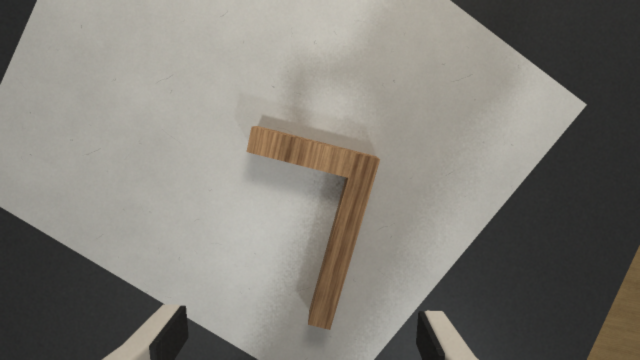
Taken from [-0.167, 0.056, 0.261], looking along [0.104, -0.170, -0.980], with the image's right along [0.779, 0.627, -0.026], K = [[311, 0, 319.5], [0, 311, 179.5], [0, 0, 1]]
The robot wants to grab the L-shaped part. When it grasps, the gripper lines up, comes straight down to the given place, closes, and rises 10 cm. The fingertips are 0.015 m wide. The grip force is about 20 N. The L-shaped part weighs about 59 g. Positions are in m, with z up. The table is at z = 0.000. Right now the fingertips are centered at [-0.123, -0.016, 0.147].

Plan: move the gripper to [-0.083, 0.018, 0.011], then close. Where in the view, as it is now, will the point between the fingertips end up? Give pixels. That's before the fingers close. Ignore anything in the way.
[378, 217]

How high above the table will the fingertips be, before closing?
0.011 m

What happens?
It's held firmly, and lifts cleanly.
